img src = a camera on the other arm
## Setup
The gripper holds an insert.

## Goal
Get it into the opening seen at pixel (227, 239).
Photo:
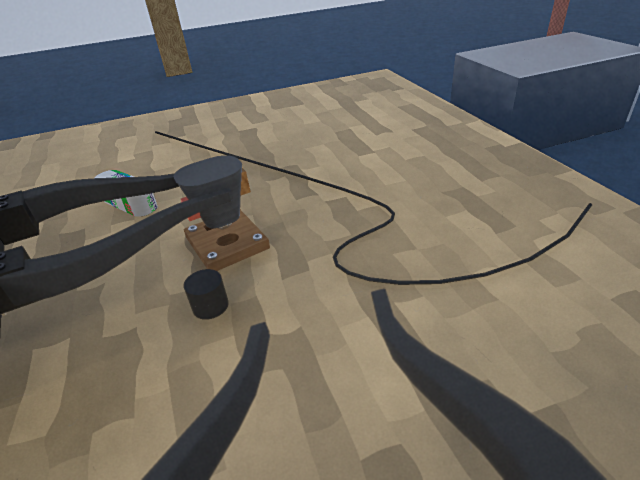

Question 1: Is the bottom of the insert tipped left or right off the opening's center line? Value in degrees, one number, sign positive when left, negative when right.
-1.4

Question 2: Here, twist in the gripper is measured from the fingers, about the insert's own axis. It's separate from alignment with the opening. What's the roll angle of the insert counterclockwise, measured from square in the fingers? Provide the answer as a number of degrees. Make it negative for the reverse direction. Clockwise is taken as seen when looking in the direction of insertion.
0.0

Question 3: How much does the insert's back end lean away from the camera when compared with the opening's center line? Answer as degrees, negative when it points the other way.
2.1

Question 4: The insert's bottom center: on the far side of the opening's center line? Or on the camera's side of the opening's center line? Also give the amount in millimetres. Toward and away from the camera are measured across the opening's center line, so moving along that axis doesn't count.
22.1 mm to the camera's side

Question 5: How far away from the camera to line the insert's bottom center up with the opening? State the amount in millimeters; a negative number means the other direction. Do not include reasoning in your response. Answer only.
22.1

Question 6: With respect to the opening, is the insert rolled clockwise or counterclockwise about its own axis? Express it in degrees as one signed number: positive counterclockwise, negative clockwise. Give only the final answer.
-3.1

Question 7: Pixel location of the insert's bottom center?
[224, 227]

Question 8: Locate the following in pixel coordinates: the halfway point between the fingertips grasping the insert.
[221, 181]

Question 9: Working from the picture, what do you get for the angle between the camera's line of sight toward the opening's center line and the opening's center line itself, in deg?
55.1

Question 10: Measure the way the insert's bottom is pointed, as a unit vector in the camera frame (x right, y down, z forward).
[0.11, 0.80, 0.59]

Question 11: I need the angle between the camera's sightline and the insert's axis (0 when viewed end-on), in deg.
58.9

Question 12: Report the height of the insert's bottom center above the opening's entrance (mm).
24.9

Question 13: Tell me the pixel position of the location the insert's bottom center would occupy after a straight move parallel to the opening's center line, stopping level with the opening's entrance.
[232, 258]

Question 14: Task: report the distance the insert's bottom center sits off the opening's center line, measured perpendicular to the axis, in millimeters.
22.1
